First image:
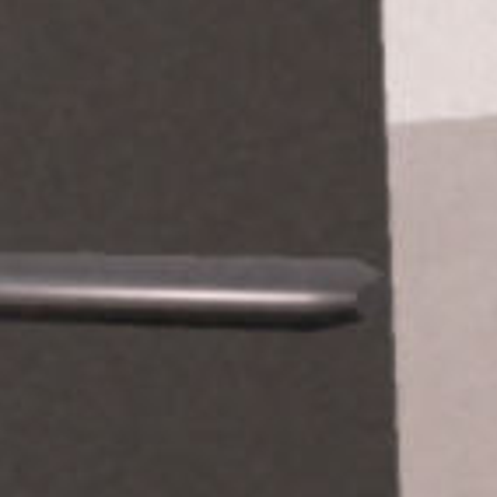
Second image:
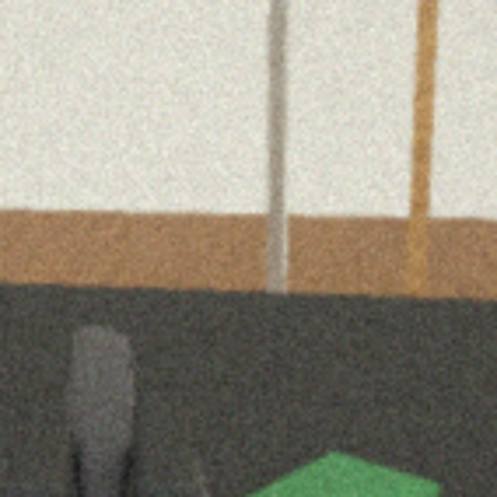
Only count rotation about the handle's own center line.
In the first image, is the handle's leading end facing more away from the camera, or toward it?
toward
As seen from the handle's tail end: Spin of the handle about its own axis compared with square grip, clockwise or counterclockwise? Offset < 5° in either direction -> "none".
clockwise
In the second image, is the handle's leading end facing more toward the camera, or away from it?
away
